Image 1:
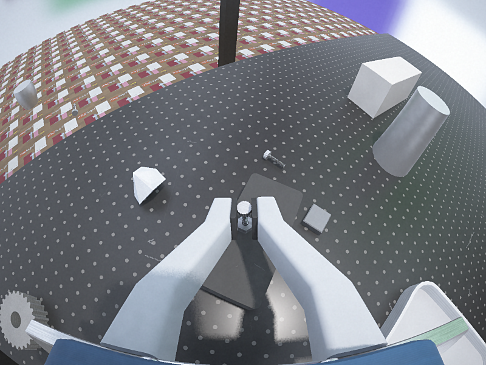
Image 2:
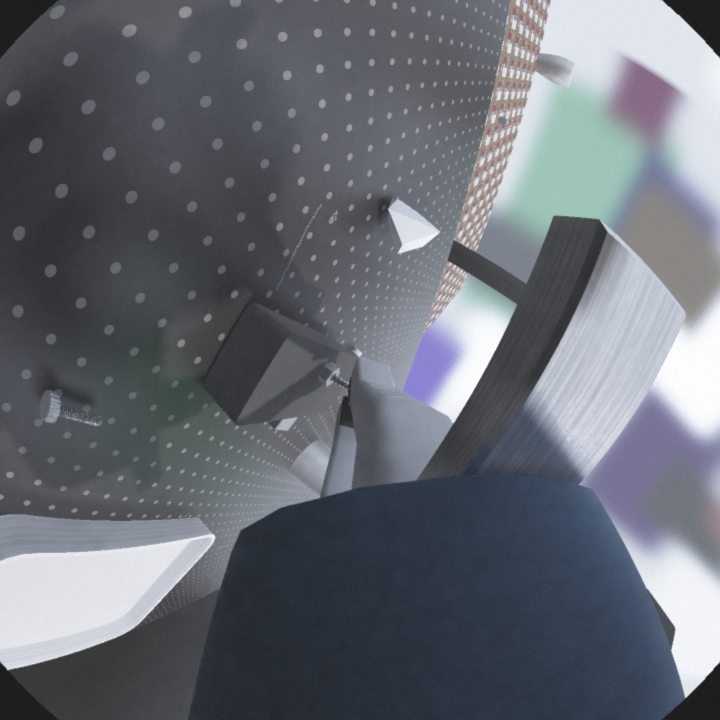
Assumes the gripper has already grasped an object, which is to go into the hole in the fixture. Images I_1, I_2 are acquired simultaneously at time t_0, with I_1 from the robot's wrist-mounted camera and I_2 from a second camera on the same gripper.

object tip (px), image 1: (245, 222)
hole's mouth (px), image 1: (245, 222)
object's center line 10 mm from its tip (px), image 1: (244, 214)
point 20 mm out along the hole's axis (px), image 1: (249, 205)
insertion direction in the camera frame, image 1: [-0.08, 0.55, 0.83]
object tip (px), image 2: (333, 377)
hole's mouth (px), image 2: (333, 377)
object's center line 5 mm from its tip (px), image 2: (343, 383)
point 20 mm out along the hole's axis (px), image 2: (371, 406)
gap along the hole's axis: 0.3 mm
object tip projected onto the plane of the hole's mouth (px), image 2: (332, 377)
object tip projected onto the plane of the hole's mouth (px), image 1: (245, 223)
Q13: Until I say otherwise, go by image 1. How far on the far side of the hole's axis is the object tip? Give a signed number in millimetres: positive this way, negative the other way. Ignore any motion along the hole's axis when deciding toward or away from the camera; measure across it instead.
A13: -0.1
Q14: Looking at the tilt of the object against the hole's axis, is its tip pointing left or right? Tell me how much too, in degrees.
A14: 7° right
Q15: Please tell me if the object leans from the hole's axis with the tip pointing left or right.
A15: right
